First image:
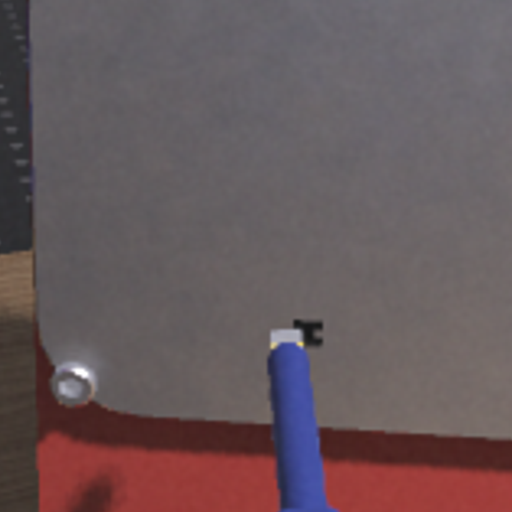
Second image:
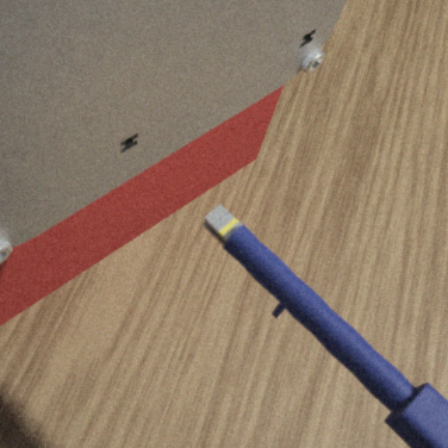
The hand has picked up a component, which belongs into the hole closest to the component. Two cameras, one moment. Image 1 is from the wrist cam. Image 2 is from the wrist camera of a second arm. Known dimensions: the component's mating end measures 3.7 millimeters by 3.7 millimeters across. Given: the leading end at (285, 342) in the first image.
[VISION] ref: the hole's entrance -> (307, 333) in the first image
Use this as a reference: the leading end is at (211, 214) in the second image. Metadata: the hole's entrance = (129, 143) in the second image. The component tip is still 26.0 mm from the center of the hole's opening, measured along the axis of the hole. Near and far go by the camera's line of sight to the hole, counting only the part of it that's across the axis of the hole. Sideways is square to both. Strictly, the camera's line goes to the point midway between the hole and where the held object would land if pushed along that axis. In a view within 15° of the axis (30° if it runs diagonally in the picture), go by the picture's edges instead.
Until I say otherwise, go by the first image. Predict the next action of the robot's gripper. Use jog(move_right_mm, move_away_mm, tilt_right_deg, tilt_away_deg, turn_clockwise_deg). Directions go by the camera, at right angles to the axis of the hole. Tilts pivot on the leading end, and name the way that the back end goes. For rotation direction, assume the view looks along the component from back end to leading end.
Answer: jog(2.8, 12.8, -6, -2, 4)
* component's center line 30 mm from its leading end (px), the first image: (301, 490)
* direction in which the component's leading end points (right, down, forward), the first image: [-0.10, -0.47, 0.88]
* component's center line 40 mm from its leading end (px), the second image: (417, 414)
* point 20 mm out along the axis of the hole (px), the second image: (191, 215)
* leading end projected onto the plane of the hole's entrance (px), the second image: (120, 112)
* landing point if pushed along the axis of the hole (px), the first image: (294, 251)
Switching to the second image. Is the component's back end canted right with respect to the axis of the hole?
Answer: yes
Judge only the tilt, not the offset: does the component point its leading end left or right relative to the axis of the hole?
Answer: left
